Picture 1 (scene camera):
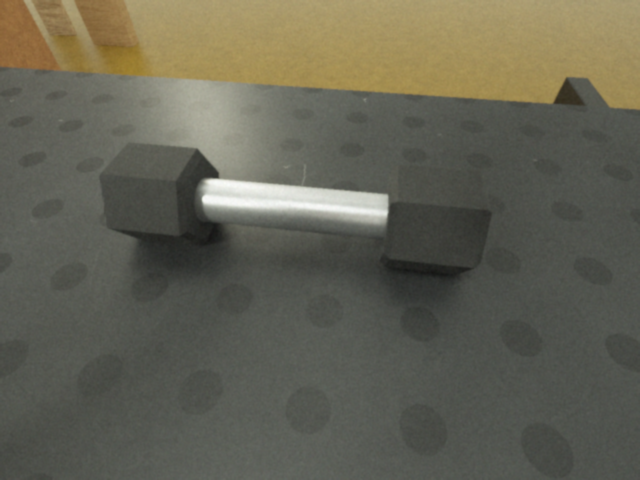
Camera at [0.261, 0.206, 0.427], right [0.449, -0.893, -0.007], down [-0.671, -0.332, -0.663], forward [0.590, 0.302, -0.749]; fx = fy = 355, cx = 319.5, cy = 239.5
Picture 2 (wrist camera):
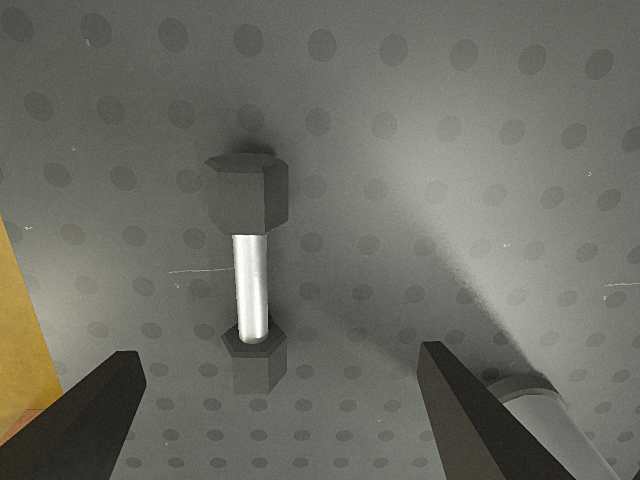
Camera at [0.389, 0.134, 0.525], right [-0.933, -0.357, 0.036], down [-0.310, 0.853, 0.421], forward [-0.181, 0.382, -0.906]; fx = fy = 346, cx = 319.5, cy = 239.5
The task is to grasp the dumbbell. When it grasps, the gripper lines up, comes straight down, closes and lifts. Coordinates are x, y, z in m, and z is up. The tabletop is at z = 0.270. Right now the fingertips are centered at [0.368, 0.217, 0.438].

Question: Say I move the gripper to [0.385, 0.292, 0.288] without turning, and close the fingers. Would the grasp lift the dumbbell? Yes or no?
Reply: Yes

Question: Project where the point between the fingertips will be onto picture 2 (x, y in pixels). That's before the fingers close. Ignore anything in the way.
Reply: [244, 285]

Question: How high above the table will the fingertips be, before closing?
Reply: 0.018 m

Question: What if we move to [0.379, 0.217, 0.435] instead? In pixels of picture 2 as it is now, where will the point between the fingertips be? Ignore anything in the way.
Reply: [249, 346]

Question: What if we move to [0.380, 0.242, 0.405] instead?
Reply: [241, 341]
